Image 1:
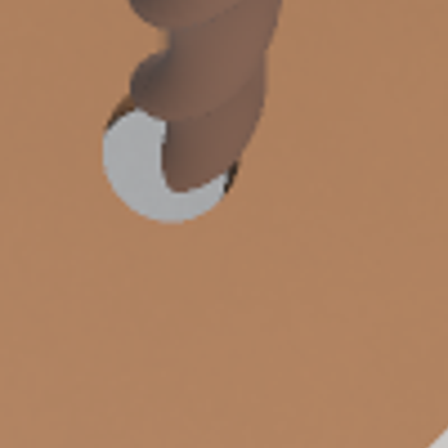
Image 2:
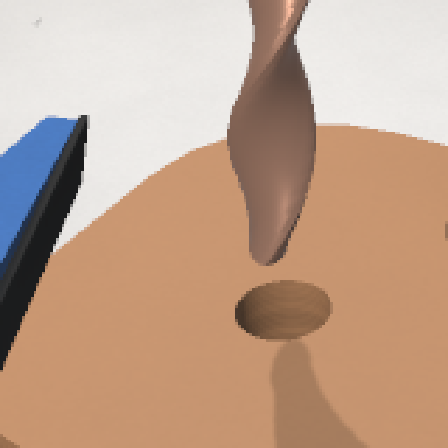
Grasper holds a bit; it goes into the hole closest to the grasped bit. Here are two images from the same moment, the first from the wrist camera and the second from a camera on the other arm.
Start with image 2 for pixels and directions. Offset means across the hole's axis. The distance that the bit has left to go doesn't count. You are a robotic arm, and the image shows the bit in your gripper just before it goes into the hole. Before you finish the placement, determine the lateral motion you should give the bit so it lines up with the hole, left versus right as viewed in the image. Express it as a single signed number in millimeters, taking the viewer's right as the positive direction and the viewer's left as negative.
+0.7 mm
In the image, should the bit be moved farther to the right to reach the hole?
Yes
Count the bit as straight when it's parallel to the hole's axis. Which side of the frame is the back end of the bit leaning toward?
Right
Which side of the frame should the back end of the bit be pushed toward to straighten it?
Left
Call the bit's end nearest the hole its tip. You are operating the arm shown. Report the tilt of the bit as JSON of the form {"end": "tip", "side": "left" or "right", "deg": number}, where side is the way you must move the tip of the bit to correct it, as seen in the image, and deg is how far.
{"end": "tip", "side": "right", "deg": 6}
